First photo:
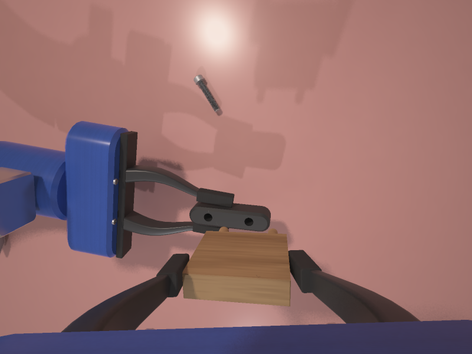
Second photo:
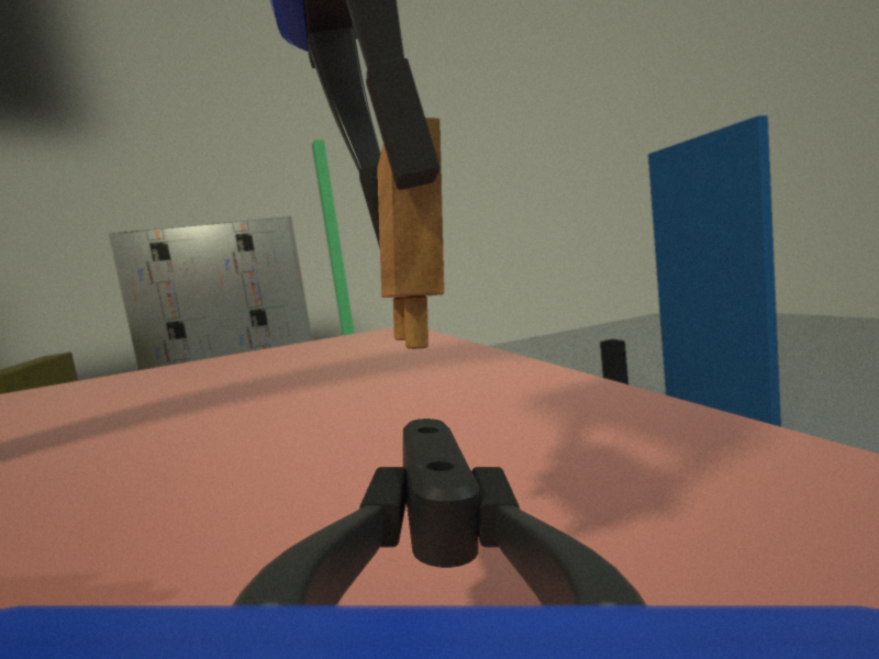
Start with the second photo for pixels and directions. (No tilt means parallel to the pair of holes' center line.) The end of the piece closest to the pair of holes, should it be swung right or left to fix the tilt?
It should be swung left.
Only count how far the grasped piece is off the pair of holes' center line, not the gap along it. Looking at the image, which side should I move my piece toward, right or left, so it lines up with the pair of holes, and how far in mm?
Right, 7.2 mm
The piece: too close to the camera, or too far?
Too far
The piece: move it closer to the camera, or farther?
Closer
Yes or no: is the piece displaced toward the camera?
No
